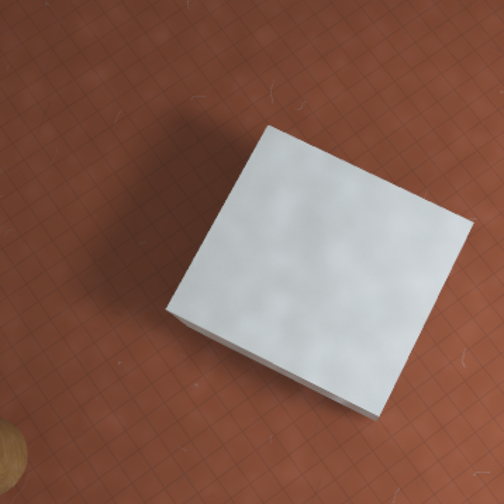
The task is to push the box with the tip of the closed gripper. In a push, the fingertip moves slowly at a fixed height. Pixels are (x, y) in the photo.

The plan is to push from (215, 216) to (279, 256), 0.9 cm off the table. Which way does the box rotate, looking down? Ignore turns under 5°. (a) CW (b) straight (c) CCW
b
